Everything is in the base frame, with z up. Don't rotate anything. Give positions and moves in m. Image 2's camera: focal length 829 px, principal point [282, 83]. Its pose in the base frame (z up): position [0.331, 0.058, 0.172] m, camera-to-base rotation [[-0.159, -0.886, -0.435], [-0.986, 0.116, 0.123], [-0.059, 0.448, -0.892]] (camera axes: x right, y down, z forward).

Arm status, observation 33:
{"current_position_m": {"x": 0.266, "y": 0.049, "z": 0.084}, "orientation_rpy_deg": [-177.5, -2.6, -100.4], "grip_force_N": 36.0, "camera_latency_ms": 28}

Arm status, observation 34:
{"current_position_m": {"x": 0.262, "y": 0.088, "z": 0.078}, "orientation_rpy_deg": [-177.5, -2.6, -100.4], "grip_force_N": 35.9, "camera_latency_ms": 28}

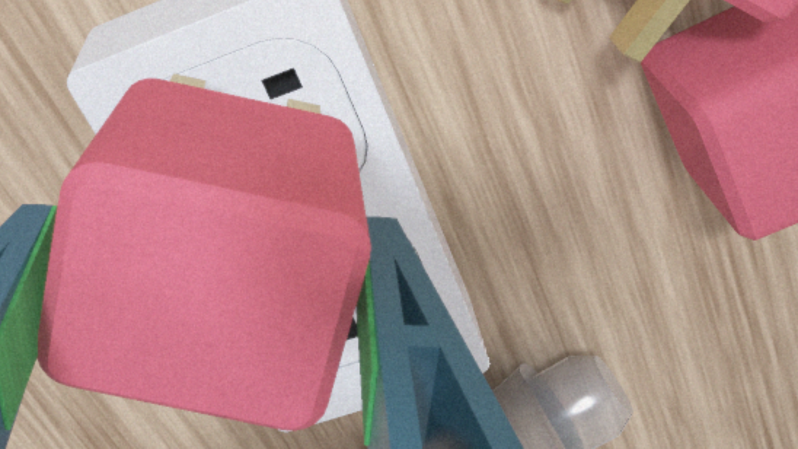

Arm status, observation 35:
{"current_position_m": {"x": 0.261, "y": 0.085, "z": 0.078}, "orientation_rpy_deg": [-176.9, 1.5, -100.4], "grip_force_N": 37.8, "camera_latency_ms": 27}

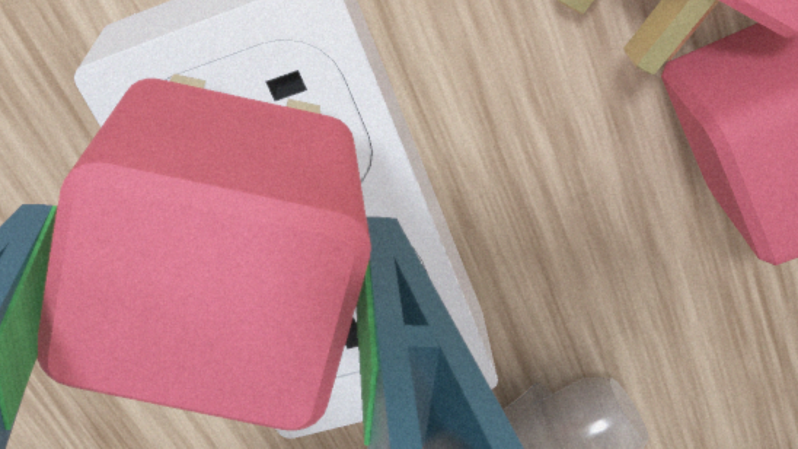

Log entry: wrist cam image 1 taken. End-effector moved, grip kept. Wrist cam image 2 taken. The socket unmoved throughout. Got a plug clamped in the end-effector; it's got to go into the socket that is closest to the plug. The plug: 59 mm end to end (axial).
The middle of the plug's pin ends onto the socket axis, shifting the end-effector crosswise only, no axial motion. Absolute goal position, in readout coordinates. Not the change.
{"x": 0.254, "y": 0.083, "z": 0.078}
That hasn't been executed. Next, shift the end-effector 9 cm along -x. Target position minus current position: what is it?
{"x": -0.090, "y": 0.000, "z": 0.000}
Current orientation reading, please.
[-176.9, 1.5, -100.4]
